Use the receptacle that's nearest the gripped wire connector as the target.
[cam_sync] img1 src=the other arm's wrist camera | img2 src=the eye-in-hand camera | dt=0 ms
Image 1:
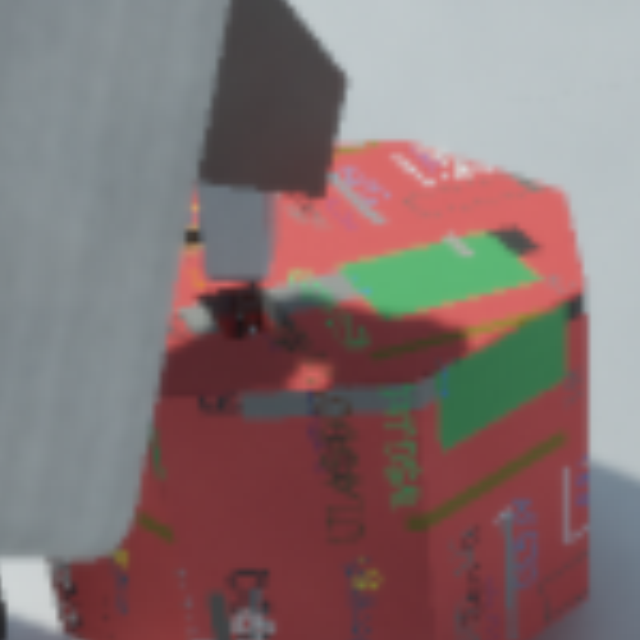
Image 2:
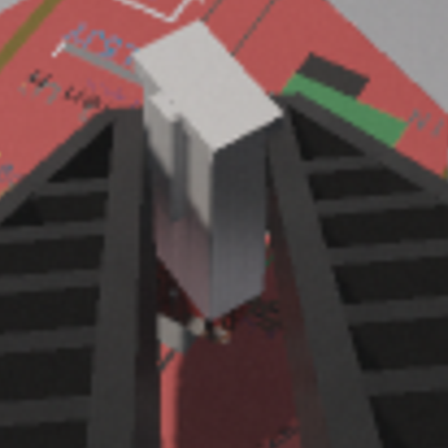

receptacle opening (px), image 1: (243, 309)
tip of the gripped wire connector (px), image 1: (242, 256)
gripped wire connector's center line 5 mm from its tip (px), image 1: (238, 210)
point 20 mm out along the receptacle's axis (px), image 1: (219, 125)
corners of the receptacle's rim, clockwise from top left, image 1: (193, 295), (257, 280), (296, 324), (229, 340)
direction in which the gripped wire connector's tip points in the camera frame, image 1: [-0.02, 0.79, 0.61]
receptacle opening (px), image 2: (190, 294)
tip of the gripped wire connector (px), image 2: (205, 266)
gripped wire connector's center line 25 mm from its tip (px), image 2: (206, 108)
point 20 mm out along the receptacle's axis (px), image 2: (180, 181)
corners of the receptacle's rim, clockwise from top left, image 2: (160, 243), (258, 293), (222, 347), (122, 295)
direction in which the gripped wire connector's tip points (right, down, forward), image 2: [0.03, 0.69, 0.73]
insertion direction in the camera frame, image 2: [0.08, 0.67, 0.73]
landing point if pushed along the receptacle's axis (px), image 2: (207, 302)
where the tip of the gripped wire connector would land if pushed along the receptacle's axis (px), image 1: (250, 317)
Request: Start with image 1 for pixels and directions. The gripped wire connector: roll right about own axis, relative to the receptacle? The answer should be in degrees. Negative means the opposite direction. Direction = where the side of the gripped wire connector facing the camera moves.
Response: -25
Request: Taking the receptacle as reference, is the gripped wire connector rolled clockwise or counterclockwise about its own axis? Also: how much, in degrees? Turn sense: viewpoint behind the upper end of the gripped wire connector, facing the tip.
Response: clockwise, 25 degrees
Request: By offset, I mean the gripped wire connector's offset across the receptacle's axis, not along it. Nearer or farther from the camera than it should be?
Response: nearer
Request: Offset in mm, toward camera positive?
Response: 2.0 mm
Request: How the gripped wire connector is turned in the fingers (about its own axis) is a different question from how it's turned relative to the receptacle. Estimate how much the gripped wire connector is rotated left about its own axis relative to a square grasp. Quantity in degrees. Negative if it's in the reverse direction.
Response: -30
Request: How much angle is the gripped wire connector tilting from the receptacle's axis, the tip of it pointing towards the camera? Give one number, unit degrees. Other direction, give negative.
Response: -1
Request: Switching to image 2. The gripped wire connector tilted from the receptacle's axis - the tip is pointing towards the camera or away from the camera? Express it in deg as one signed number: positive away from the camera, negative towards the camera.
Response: -1
